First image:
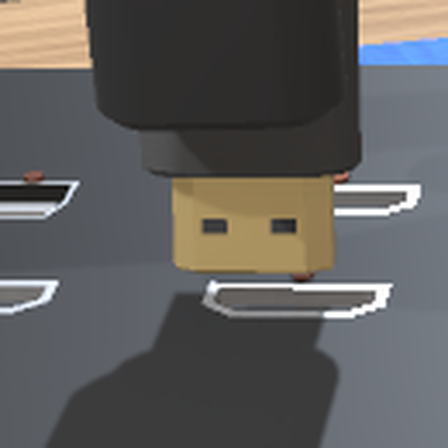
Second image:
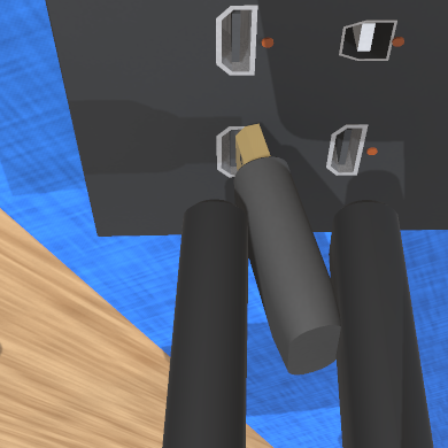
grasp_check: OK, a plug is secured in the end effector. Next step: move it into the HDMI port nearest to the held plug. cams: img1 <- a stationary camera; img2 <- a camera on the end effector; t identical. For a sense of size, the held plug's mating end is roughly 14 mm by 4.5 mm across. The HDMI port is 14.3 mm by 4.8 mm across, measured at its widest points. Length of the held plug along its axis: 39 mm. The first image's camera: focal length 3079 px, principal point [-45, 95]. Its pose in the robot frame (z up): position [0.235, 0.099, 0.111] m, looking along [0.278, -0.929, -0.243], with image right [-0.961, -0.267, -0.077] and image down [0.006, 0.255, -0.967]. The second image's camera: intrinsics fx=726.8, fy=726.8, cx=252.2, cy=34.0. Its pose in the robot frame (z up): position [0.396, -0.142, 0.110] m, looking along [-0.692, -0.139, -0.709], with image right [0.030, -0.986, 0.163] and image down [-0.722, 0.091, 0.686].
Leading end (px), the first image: [254, 268]
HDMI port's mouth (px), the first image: [294, 300]
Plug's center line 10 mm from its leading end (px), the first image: [250, 158]
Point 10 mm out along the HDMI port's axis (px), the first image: [286, 196]
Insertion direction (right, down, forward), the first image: [0.11, 0.93, 0.35]
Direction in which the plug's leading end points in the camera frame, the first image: [0.04, 0.99, 0.14]
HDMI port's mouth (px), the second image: [233, 152]
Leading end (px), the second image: [247, 148]
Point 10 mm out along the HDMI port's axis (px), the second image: [235, 196]
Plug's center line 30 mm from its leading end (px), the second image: [296, 295]
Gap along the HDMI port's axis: 2 mm
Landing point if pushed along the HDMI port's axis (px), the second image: [246, 140]
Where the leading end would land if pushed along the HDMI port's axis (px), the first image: [255, 288]
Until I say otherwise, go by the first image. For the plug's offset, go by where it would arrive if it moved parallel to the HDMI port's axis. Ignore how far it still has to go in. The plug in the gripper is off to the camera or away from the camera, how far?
Away from the camera, 3 mm.
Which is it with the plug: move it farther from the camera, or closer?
Move it closer to the camera, 3 mm.
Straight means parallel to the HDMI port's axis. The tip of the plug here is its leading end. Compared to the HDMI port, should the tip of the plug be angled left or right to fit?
Right.
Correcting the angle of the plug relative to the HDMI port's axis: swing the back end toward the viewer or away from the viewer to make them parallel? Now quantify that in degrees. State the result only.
Toward, 13 degrees
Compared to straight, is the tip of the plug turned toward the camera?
Yes
